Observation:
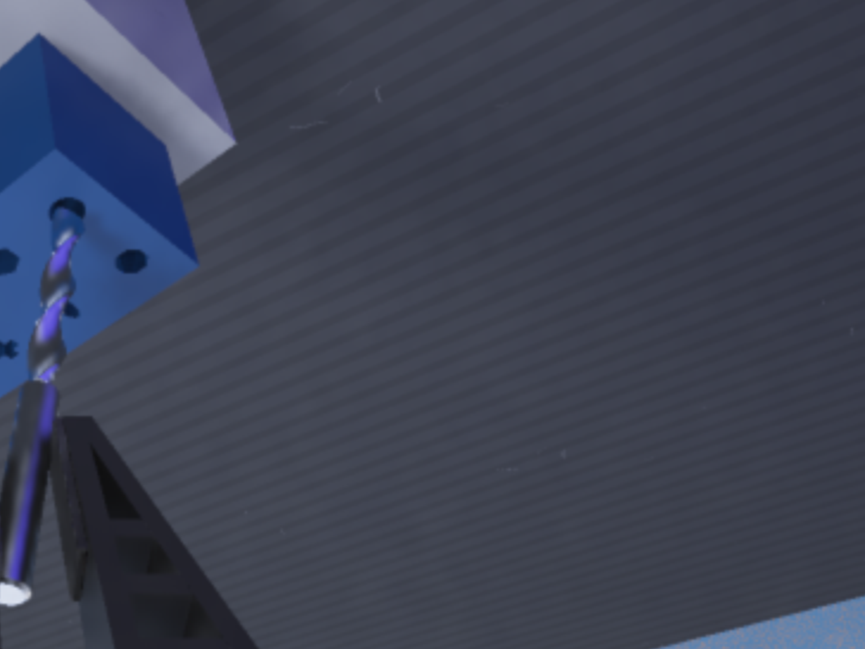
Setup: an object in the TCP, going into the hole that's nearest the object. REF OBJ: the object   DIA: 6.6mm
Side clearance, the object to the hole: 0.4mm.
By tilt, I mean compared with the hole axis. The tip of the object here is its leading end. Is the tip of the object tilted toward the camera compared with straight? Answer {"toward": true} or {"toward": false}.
{"toward": false}
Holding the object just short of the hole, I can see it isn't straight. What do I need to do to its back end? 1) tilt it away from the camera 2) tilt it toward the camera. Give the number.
1
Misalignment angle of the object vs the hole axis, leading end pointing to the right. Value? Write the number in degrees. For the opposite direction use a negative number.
11
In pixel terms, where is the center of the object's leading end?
(69, 217)
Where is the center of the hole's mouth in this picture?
(67, 212)
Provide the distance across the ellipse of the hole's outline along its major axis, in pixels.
38
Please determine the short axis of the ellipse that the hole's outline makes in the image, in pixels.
28
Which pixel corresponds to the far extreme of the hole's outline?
(69, 225)
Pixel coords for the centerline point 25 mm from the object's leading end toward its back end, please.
(54, 306)
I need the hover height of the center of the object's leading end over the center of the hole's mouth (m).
0.0027
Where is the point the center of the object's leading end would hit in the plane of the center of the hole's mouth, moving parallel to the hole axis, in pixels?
(68, 208)
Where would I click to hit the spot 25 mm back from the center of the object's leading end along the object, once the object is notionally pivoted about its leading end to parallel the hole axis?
(83, 310)
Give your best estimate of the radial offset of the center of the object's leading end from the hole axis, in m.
0.0008
